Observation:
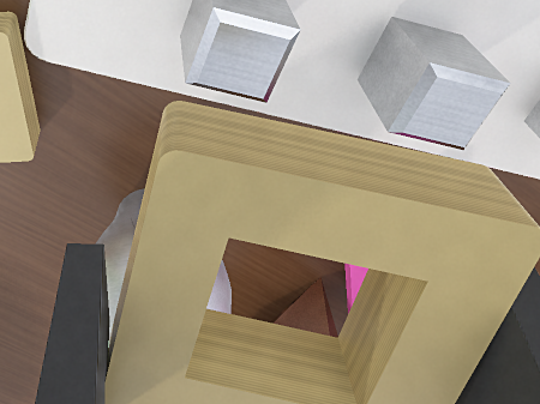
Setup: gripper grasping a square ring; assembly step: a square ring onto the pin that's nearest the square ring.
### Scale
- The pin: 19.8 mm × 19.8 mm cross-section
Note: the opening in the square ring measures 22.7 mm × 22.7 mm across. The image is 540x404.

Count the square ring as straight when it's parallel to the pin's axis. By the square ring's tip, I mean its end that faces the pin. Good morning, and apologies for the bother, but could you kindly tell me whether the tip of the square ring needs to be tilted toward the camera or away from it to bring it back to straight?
Toward
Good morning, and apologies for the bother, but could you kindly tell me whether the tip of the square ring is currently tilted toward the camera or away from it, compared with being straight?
Away
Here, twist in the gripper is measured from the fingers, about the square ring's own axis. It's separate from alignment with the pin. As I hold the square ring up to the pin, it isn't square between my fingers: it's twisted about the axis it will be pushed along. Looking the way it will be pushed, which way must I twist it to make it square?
Counterclockwise
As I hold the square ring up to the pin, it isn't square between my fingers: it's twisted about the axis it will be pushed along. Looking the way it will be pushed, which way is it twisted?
Clockwise
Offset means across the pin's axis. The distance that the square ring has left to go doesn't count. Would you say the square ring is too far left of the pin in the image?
Yes
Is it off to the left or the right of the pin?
left
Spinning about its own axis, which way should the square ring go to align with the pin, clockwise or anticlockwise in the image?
It should go clockwise.
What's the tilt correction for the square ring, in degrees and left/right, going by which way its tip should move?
2° left
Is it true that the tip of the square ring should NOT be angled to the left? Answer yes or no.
no
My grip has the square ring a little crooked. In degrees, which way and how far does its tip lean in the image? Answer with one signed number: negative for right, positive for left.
-2°
